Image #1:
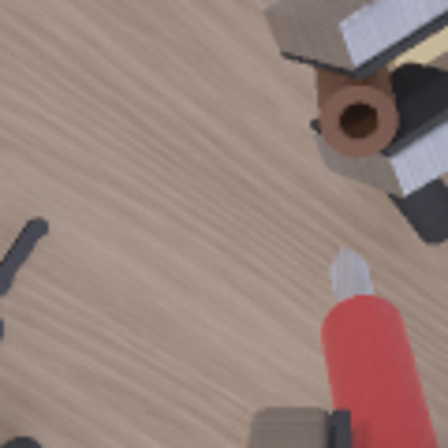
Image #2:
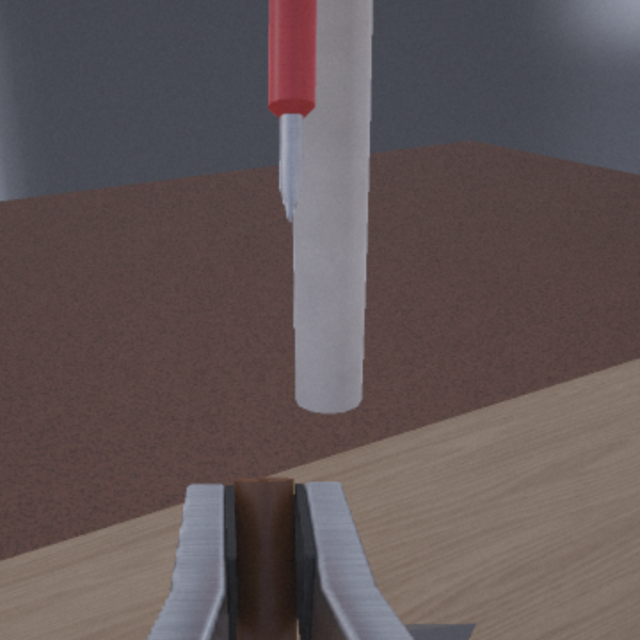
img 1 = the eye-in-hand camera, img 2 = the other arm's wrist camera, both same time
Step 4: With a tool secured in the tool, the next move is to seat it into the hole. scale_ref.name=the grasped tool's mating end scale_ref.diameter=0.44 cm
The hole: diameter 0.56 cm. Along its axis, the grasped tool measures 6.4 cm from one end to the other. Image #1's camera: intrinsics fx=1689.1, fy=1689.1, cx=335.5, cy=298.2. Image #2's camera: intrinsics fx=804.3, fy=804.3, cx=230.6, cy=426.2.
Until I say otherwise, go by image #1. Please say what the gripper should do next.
Tilt the tool's tail end 3° left and 2° away from the camera, pivoting on its tip. Shift the tool 0.41 cm right and 0.55 cm away from the camera. Then guide it straight in.
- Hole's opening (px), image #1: (358, 121)
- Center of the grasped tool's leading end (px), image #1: (343, 248)
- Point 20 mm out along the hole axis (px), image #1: (367, 180)
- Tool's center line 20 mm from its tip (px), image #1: (361, 325)
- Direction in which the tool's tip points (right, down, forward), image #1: [-0.09, -0.44, 0.89]
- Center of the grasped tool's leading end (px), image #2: (290, 221)
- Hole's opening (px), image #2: (263, 479)
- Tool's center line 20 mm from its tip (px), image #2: (291, 115)
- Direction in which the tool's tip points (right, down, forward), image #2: [-0.01, 1.00, 0.06]
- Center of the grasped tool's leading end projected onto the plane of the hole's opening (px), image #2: (295, 477)
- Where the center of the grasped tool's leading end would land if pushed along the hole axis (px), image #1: (326, 91)
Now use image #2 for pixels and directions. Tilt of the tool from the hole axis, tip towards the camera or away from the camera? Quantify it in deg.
3° away
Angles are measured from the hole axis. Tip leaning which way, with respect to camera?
Away from the camera.
